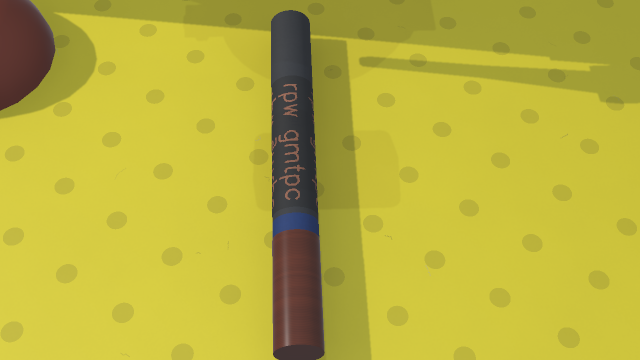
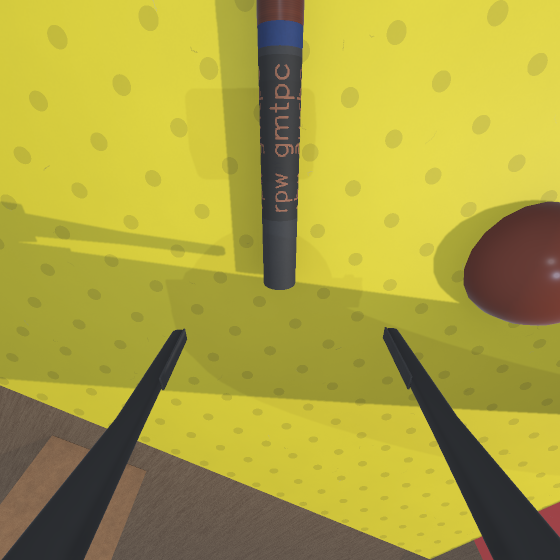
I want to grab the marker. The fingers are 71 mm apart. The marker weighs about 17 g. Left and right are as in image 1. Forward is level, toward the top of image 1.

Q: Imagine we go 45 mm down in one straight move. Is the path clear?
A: Yes
